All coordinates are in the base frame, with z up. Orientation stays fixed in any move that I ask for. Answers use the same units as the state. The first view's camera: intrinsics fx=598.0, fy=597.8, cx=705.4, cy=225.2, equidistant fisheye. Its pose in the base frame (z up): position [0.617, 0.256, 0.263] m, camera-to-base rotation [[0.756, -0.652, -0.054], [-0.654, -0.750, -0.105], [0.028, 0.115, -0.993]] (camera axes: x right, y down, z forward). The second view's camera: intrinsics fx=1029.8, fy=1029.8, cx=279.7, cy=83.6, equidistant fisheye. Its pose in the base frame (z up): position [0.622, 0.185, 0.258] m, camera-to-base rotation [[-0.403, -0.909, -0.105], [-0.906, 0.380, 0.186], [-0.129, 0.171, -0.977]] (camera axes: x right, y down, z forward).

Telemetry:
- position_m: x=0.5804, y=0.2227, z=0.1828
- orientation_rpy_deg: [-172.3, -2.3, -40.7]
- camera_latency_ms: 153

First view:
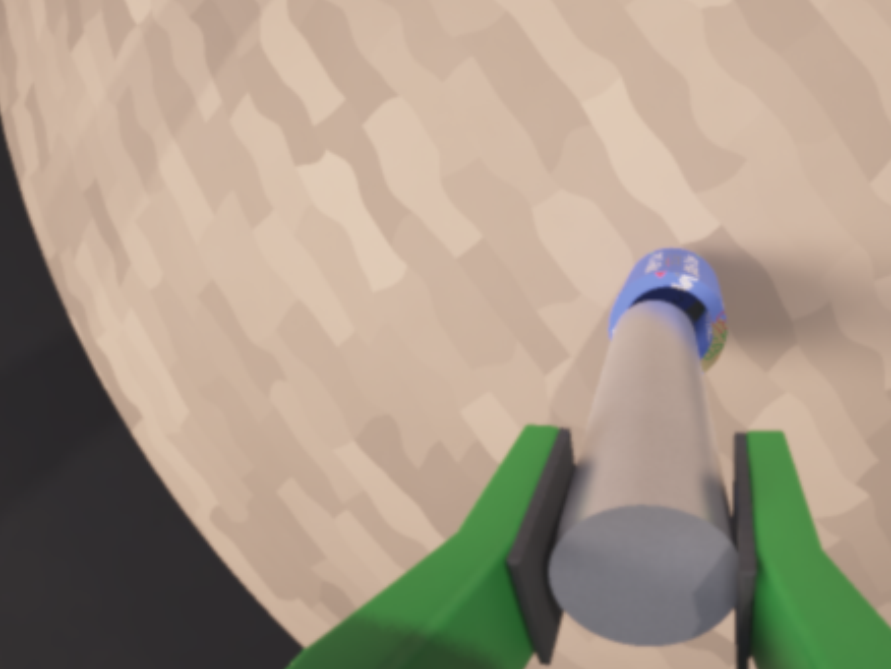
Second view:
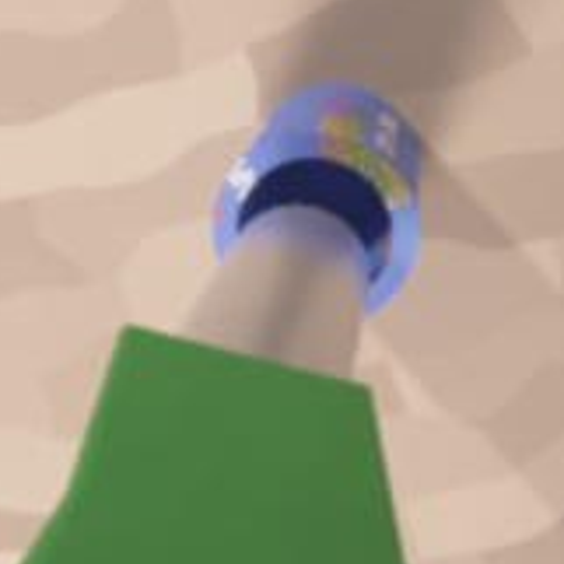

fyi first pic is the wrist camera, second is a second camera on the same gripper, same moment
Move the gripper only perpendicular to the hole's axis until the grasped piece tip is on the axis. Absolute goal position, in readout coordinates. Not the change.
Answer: x=0.5827, y=0.2202, z=0.1828

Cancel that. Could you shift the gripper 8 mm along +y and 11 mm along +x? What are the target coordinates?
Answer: x=0.5914, y=0.2307, z=0.1828
